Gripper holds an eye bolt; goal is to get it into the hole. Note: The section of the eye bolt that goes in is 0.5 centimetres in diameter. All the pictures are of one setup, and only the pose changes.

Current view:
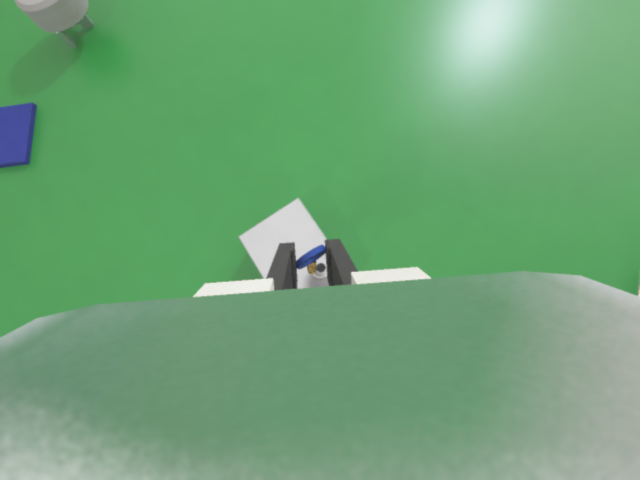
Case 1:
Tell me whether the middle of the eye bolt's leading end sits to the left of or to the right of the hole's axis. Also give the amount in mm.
4.6 mm left

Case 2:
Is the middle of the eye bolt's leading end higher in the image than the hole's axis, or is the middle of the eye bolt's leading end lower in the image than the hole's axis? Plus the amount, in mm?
1.7 mm lower

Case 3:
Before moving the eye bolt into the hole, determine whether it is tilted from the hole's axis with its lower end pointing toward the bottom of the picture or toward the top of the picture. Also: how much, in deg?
2° up
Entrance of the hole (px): [320, 267]

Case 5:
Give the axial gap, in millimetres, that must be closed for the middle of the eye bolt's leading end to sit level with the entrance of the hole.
Unclear when looking along the axis: about 0 to 11 mm. A side view would settle it.

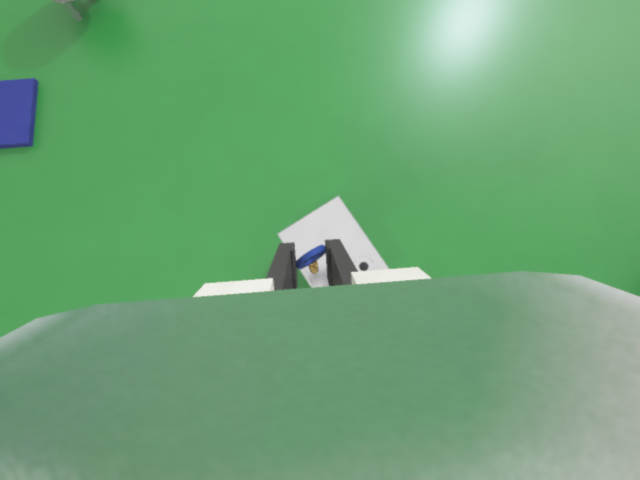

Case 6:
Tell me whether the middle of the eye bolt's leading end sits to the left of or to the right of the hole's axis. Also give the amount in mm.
27.4 mm left

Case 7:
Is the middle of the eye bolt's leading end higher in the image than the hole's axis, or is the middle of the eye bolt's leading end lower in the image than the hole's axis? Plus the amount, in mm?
2.2 mm lower

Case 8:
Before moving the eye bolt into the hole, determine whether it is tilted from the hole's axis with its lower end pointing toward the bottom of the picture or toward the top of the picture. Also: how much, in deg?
0°
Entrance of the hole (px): [363, 266]

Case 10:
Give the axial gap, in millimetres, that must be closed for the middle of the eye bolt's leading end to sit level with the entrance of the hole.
Unclear when looking along the axis: about 0 to 12 mm. A side view would settle it.

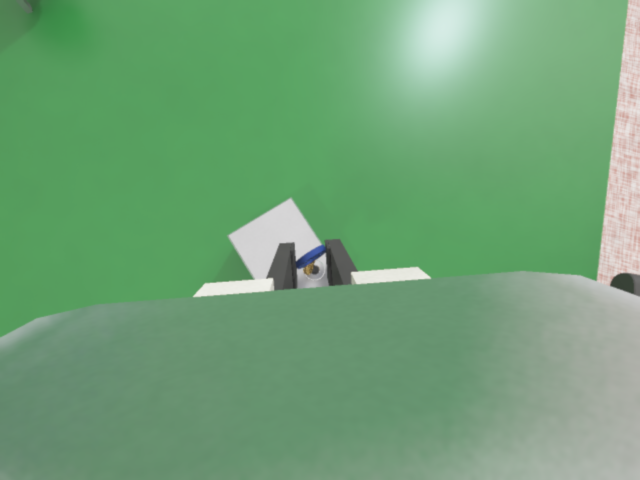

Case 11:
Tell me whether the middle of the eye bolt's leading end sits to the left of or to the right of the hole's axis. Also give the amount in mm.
3.8 mm left

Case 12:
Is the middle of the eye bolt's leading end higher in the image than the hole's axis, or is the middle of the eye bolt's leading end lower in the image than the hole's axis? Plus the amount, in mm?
0.5 mm lower

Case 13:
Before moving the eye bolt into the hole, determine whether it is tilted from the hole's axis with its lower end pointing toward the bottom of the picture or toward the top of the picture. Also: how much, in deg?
0°
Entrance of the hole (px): [314, 269]

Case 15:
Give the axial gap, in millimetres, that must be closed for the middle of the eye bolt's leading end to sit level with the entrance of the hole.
Unclear when looking along the axis: about 0 to 9 mm. A side view would settle it.

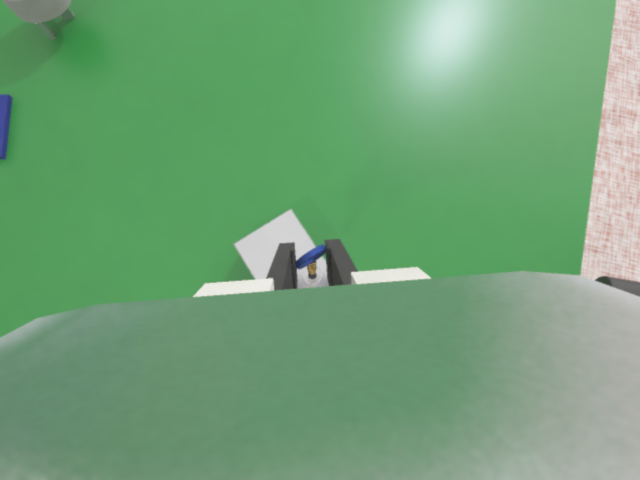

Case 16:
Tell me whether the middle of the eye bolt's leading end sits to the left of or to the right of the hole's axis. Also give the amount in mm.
0.0 mm

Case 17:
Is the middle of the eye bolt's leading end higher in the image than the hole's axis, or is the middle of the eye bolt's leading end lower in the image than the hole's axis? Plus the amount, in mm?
0.0 mm

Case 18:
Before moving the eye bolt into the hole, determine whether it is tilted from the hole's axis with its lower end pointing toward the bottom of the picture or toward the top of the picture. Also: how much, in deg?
0°
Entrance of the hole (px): [312, 275]

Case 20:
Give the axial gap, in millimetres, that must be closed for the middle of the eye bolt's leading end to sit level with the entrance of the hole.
Unclear when looking along the axis: about 6 to 30 mm. A side view would settle it.

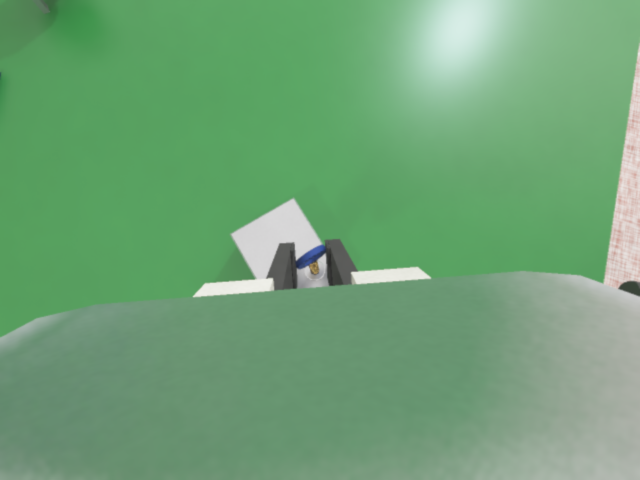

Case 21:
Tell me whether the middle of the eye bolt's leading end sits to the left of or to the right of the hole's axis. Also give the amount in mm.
0.0 mm

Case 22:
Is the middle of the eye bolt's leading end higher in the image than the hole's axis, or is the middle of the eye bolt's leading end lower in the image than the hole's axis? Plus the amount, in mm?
0.0 mm

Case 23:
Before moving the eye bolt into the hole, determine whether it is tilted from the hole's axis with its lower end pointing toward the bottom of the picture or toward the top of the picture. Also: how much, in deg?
1° up
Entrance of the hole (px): [314, 270]

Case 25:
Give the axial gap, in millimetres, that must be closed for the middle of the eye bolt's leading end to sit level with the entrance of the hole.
Unclear when looking along the axis: about 0 to 11 mm. A side view would settle it.

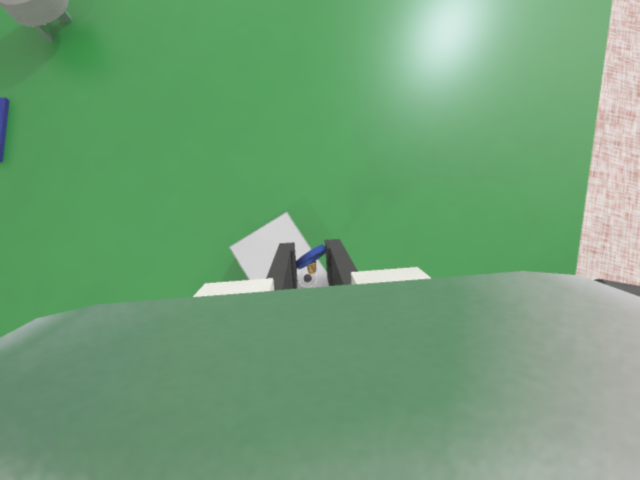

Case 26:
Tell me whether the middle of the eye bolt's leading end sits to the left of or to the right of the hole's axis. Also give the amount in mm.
2.8 mm right

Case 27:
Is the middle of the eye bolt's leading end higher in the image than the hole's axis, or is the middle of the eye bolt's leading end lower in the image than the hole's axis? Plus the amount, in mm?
1.6 mm higher

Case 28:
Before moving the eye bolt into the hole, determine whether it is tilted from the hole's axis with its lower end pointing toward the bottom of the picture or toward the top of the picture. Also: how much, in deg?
0°
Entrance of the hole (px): [307, 278]

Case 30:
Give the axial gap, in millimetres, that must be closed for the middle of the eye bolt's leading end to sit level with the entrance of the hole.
Unclear when looking along the axis: about 8 to 32 mm. A side view would settle it.

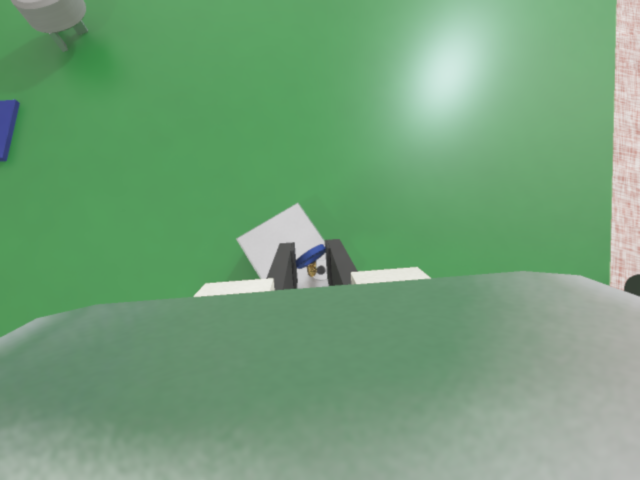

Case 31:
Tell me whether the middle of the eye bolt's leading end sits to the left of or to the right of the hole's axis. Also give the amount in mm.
5.0 mm left

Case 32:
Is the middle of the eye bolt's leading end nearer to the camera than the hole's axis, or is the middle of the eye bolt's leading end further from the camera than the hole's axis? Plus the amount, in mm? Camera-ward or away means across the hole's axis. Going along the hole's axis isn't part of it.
2.1 mm nearer

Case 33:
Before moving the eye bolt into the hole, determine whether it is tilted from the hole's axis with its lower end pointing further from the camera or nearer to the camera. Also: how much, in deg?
5° further
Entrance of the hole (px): [320, 269]
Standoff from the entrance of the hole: 3.0 mm

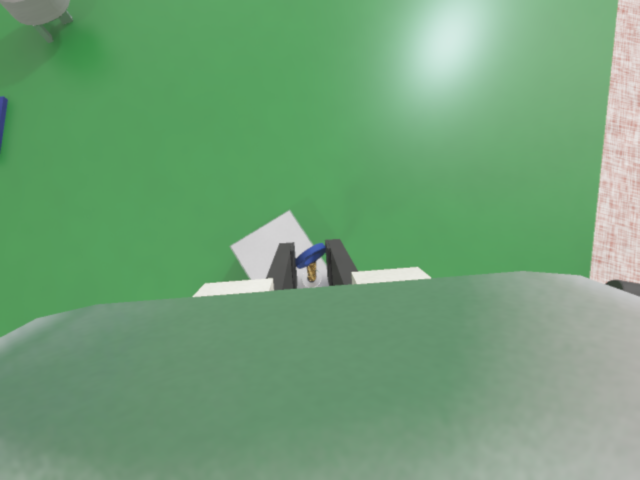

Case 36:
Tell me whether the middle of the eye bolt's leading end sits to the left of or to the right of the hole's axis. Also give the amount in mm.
0.6 mm right

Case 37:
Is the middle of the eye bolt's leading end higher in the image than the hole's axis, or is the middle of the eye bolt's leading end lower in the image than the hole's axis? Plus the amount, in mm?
1.3 mm lower

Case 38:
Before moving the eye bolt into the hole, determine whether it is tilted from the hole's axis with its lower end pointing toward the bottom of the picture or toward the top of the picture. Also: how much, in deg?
4° down
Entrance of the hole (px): [311, 278]

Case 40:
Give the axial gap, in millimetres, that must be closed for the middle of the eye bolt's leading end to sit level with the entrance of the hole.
Unclear when looking along the axis: about 0 to 22 mm. A side view would settle it.
